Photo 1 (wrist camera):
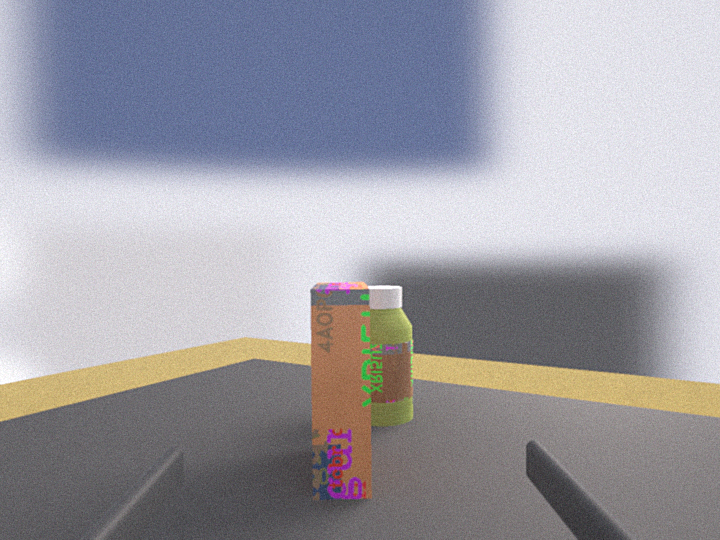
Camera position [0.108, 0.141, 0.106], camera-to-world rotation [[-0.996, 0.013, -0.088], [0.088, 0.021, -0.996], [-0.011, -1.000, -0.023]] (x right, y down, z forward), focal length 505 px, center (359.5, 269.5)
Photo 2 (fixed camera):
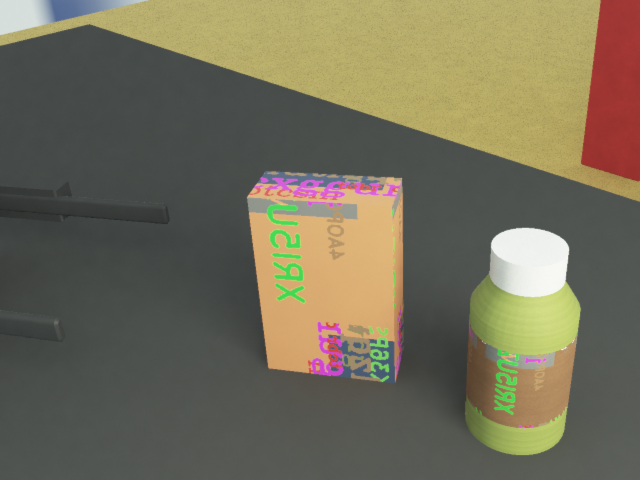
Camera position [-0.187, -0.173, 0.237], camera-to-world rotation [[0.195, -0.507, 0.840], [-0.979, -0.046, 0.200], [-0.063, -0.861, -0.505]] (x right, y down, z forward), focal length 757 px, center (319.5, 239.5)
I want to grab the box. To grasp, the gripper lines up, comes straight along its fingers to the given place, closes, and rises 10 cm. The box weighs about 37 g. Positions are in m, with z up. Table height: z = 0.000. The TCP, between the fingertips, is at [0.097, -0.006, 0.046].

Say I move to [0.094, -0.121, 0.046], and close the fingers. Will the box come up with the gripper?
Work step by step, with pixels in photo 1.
Open fingertips: [248, 374] and [439, 371]
Their height above the table: 0.046 m
Way in: clear.
The fingers overlap it by 0.042 m from their tips.
Width at the pads: 0.025 m
Once gripped, the pads press on it head-on.
Weight: about 37 g
Center of mass: [341, 378]
The pads can hold that.
Answer: Yes.

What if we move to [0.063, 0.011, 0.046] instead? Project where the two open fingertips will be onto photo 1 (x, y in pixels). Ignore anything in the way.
[300, 483] and [673, 477]

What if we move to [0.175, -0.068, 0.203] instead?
[16, 16] and [269, 15]
